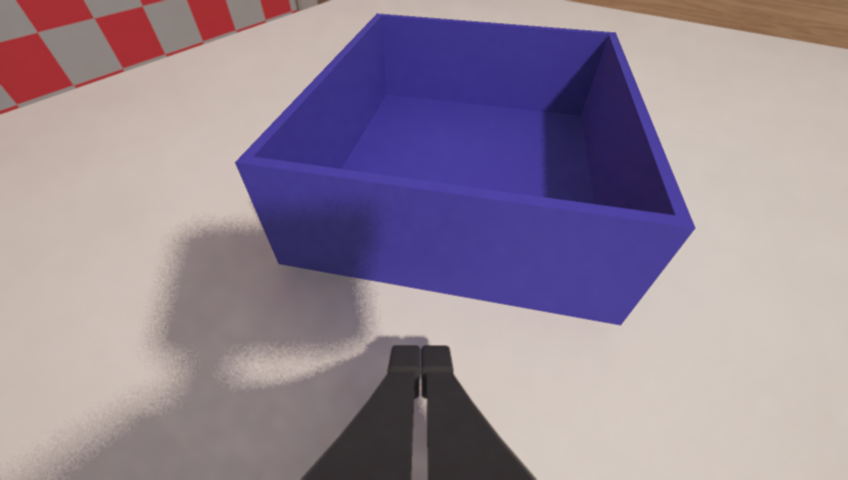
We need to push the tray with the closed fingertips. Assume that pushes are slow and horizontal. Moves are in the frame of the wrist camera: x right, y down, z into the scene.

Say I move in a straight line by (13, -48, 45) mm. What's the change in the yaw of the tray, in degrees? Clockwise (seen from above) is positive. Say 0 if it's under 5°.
0

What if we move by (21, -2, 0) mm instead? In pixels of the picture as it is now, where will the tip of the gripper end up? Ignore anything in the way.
(490, 353)
